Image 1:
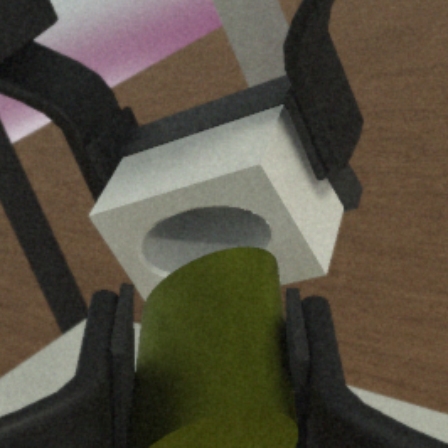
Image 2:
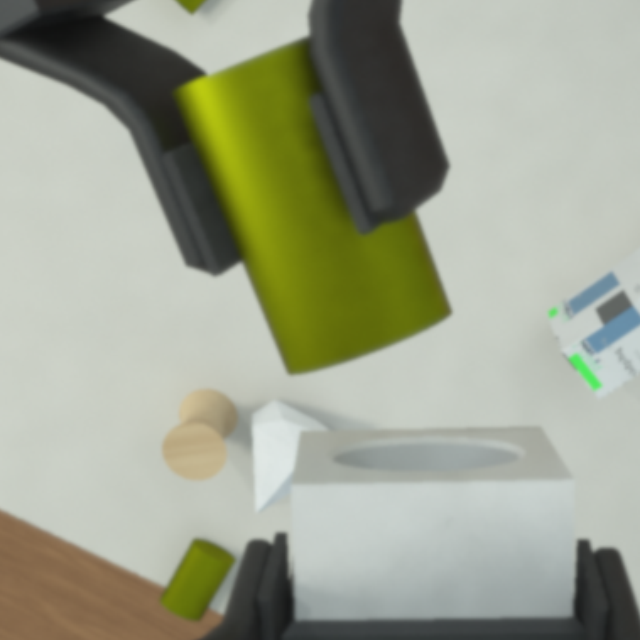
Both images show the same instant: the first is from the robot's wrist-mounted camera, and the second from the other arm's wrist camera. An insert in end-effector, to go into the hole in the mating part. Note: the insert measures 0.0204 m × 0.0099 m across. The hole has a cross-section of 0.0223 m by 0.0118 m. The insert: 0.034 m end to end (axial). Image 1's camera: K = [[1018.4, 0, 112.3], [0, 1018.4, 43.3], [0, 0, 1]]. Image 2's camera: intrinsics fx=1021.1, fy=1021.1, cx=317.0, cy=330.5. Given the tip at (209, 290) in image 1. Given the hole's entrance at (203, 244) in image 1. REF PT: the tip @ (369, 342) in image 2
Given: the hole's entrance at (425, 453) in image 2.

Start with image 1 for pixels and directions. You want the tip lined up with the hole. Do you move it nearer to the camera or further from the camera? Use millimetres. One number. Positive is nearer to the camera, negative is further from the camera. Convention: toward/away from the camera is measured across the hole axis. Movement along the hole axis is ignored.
-6

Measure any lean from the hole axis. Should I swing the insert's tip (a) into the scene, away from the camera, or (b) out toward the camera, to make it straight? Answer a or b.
b

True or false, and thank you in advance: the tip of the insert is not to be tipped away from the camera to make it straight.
True

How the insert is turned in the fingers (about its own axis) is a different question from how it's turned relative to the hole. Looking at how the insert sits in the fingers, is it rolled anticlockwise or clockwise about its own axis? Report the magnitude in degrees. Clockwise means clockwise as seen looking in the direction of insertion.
anticlockwise, 30.5 degrees

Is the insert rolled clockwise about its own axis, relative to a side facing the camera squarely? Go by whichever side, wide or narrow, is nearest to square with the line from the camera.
no

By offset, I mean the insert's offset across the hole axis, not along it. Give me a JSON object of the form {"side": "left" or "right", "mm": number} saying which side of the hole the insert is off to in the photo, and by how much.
{"side": "right", "mm": 3}

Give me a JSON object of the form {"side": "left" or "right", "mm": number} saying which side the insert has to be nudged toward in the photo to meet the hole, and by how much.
{"side": "left", "mm": 3}

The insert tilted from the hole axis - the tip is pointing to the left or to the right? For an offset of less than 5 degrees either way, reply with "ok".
left
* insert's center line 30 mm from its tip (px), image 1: (208, 436)
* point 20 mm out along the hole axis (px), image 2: (423, 286)
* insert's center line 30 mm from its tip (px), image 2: (273, 92)
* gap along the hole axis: 14 mm
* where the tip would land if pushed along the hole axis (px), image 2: (371, 458)
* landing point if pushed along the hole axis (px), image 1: (234, 226)

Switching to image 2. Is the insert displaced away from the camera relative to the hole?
No

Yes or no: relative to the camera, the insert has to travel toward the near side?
No
